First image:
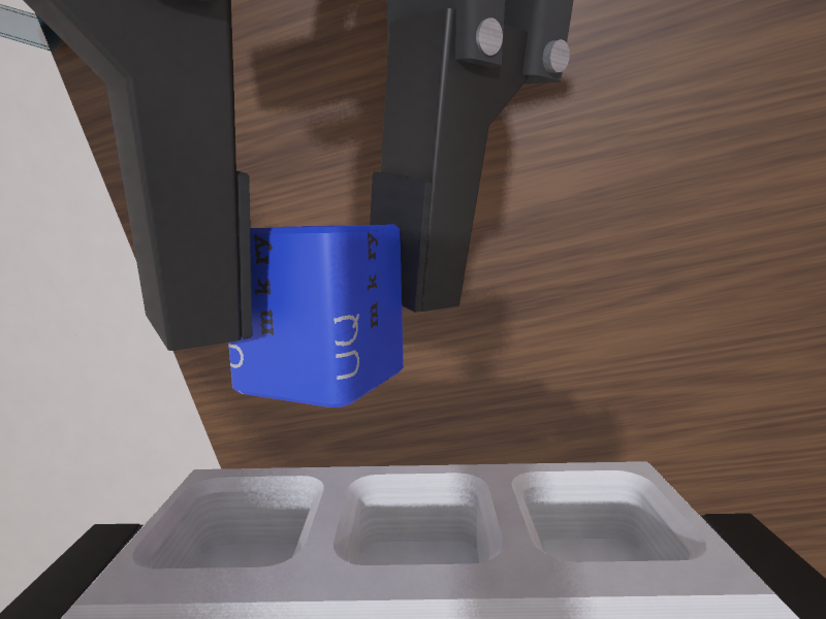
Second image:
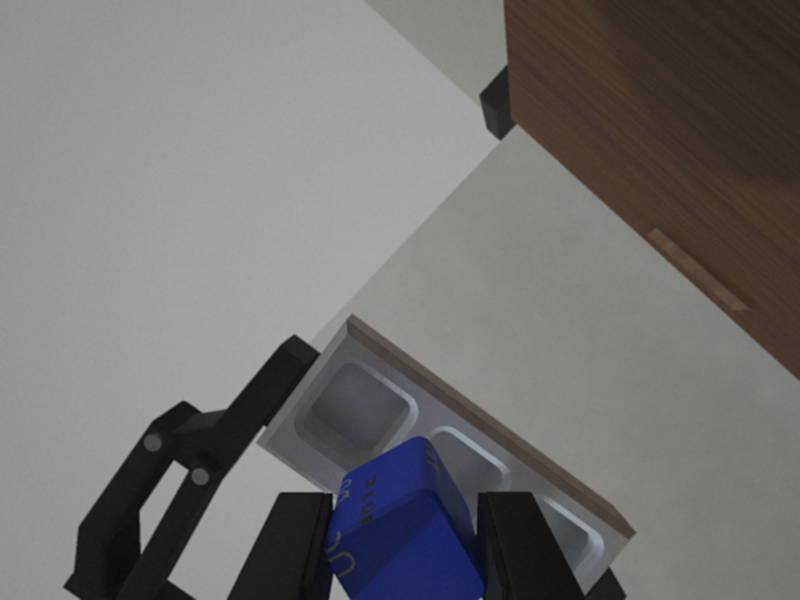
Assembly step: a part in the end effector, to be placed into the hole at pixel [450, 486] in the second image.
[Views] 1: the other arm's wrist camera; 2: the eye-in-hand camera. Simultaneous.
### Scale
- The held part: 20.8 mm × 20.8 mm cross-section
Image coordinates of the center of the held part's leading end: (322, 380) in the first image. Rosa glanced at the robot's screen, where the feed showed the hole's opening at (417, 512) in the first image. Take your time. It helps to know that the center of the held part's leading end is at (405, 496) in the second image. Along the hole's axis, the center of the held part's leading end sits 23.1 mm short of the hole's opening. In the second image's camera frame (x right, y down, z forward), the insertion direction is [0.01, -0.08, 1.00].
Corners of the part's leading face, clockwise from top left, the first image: (231, 392), (308, 358), (403, 369), (342, 409)
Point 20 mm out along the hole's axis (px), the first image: (415, 397)
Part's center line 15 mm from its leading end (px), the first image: (317, 286)
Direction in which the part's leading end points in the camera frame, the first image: [0.02, 0.98, 0.18]
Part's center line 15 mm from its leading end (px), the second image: (405, 537)
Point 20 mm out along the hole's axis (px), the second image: (459, 529)
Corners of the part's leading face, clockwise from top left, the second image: (341, 479), (422, 434), (468, 513), (387, 557)
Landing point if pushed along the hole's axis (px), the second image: (404, 452)
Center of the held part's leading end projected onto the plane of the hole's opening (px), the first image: (329, 512)

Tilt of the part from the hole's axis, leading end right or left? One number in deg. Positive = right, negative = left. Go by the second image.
0

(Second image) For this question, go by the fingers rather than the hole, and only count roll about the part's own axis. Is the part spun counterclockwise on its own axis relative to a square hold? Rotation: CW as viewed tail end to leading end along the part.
Yes

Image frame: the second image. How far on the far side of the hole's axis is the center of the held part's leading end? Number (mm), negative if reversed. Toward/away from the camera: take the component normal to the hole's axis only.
-10.2

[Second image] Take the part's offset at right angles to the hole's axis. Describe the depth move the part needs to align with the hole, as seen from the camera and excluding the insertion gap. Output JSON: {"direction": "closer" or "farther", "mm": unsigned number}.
{"direction": "farther", "mm": 10.2}

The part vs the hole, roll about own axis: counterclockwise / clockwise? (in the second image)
Clockwise

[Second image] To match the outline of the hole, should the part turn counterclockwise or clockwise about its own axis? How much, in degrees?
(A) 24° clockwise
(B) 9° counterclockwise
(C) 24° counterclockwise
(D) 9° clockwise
C

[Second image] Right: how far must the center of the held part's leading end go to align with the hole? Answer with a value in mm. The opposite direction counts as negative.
10.5

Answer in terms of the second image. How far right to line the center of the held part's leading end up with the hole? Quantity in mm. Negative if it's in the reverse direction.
10.5

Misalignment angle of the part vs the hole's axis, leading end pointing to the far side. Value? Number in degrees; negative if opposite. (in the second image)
0

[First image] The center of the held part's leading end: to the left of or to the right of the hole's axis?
Left
